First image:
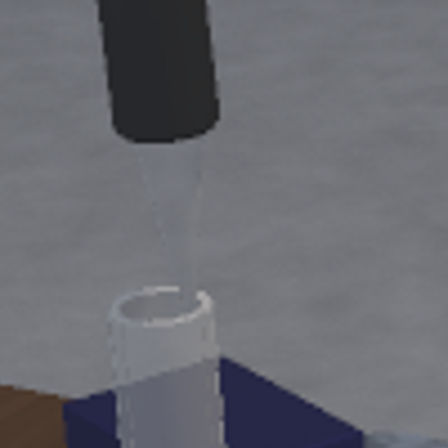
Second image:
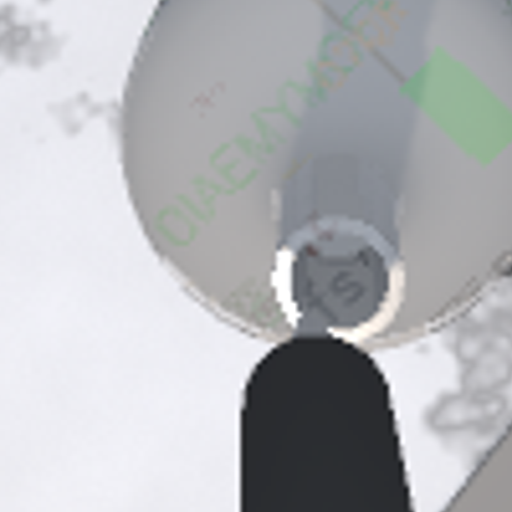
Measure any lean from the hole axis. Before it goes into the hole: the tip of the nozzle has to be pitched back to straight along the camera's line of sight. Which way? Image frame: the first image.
Away from the lens
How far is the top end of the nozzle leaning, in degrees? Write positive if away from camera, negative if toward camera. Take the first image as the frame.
+2°
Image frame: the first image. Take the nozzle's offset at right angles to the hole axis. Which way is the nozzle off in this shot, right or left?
It's off to the right.
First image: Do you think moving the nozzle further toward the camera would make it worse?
Yes
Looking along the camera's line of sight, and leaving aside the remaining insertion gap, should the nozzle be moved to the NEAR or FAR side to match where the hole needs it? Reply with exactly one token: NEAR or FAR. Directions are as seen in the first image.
FAR
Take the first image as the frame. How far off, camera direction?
3 mm too close to the camera.
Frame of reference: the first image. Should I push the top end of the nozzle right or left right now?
Right
